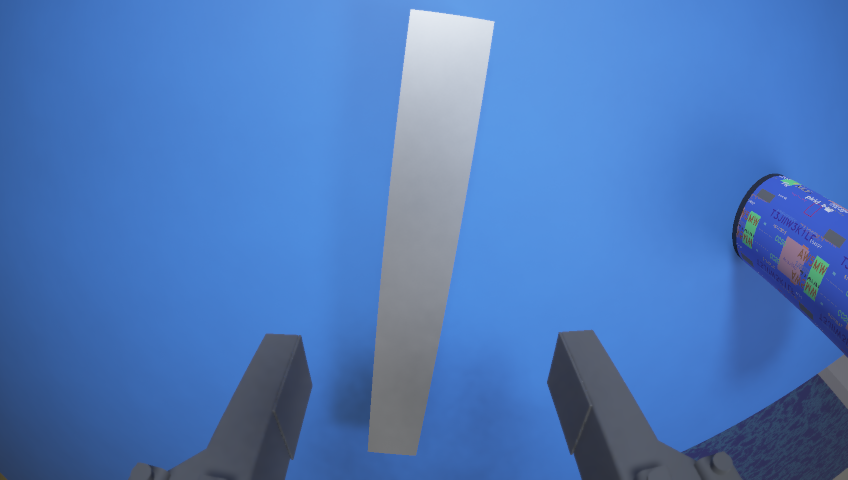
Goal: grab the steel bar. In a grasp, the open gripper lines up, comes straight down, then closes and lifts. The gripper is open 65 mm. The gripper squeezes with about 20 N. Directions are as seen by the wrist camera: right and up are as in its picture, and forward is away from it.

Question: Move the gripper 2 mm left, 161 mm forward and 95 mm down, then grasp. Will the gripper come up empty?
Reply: Yes

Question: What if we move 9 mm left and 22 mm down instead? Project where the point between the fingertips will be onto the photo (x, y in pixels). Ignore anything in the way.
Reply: [395, 437]

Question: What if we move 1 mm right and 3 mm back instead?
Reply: [436, 367]

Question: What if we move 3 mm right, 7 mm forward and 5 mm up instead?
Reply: [443, 339]

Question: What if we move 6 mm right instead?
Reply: [452, 363]
